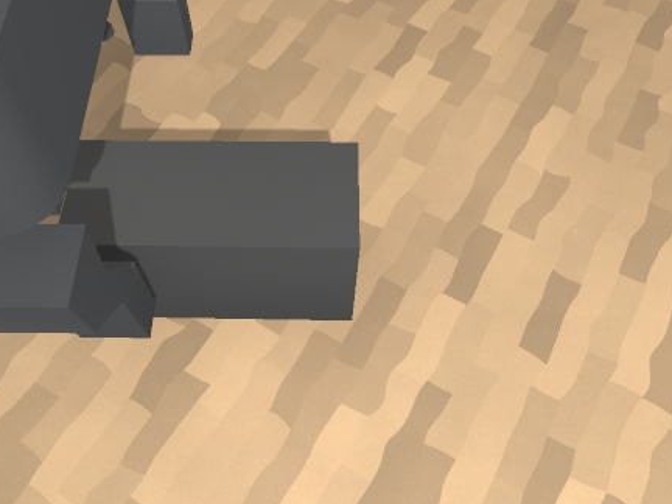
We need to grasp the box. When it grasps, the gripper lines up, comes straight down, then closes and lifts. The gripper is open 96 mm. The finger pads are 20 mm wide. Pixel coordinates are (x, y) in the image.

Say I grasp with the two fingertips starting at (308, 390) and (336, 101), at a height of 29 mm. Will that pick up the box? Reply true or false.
true
